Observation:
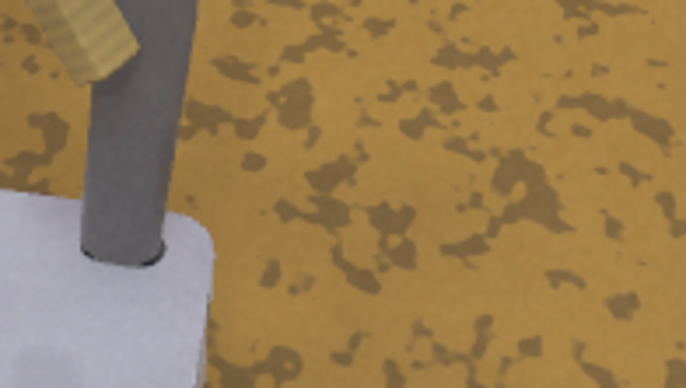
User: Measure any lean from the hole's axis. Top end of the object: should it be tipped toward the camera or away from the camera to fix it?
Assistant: toward

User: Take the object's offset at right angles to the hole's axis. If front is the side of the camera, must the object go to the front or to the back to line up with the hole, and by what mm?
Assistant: To the back, 3.3 mm.

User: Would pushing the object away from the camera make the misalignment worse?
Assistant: No

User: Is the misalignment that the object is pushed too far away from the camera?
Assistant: No

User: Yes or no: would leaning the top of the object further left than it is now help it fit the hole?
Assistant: yes
